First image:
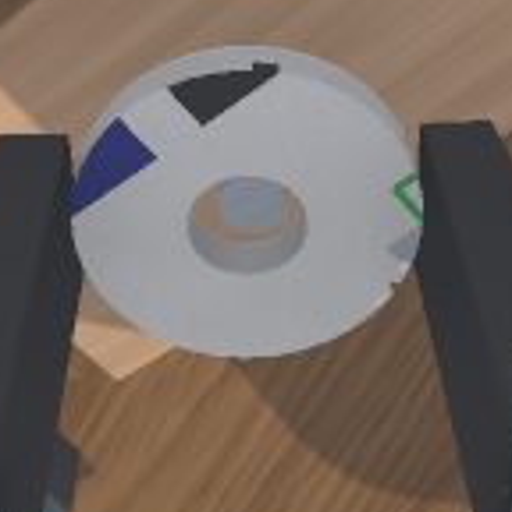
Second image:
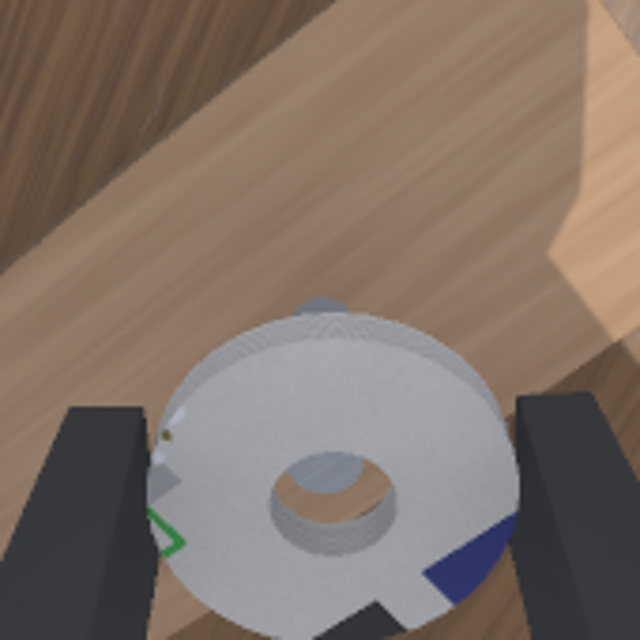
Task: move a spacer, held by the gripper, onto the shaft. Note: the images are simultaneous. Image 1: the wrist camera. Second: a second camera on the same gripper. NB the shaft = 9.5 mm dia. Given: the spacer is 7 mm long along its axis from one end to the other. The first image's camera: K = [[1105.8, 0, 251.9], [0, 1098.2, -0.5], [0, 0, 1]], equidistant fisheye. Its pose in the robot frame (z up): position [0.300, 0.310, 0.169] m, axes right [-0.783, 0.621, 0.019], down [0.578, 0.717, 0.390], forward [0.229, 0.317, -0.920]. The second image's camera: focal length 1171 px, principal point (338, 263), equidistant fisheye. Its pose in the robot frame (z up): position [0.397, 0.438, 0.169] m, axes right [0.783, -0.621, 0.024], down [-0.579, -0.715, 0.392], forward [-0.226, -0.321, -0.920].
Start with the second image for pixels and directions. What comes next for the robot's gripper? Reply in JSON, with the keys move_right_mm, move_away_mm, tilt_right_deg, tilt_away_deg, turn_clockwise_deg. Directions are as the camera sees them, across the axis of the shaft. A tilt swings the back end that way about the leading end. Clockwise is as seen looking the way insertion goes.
{"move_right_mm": -0.9, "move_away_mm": -1.5, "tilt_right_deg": 0, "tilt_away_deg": 0, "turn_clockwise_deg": 0}
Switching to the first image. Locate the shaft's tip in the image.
(253, 204)
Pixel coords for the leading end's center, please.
(246, 196)
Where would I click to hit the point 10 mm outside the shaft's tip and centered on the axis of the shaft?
(255, 248)
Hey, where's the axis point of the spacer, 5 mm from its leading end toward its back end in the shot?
(247, 217)
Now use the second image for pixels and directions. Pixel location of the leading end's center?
(332, 473)
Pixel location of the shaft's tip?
(325, 462)
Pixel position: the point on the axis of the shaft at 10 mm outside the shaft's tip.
(326, 508)
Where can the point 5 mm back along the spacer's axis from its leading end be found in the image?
(333, 495)
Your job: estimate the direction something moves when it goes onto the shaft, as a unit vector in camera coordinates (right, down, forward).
[-0.02, -0.39, 0.92]
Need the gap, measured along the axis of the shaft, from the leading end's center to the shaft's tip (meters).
0.0002
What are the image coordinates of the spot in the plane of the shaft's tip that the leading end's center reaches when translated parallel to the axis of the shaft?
(332, 472)
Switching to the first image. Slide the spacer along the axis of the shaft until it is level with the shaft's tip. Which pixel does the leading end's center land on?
(246, 195)
